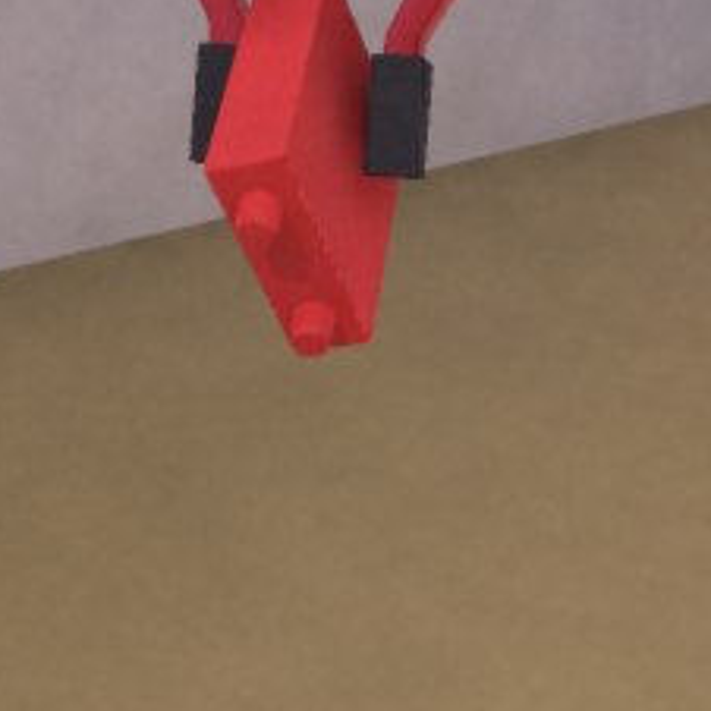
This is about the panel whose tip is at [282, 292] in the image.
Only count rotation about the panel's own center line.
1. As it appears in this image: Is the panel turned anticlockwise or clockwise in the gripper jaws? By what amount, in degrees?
19° anticlockwise
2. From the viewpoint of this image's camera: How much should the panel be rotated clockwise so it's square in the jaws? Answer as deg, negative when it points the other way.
19
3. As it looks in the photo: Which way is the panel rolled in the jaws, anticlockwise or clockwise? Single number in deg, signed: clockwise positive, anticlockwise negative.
-19
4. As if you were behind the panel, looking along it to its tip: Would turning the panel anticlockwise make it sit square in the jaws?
Yes
